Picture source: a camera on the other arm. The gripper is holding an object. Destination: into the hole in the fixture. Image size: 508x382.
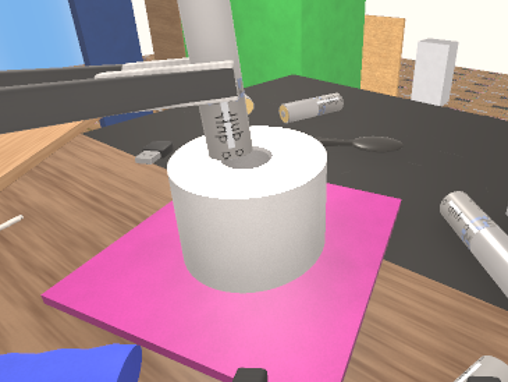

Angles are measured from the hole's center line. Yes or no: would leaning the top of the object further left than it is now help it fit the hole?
no
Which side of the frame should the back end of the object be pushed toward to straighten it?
Right
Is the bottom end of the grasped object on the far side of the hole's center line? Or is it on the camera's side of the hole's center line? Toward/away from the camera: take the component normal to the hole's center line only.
camera's side
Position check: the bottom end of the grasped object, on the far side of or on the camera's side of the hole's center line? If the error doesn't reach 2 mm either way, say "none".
camera's side
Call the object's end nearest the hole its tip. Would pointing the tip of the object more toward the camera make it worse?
Yes
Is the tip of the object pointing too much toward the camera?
Yes
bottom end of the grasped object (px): (231, 152)
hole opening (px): (246, 156)
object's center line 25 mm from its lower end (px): (221, 94)
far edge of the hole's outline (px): (245, 147)
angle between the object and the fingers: 90.0 degrees
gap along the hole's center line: 4.8 mm
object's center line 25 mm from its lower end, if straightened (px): (225, 95)
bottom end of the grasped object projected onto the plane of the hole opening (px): (232, 162)
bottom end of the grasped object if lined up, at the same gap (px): (246, 147)
